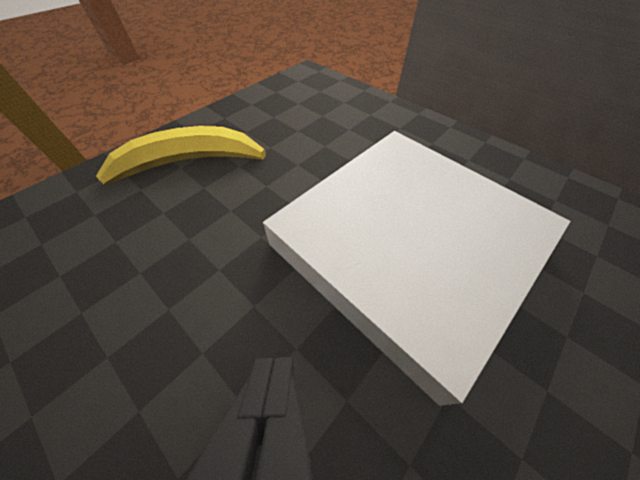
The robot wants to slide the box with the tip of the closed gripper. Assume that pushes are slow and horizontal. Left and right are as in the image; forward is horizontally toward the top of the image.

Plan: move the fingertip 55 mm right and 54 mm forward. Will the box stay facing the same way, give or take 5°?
Yes
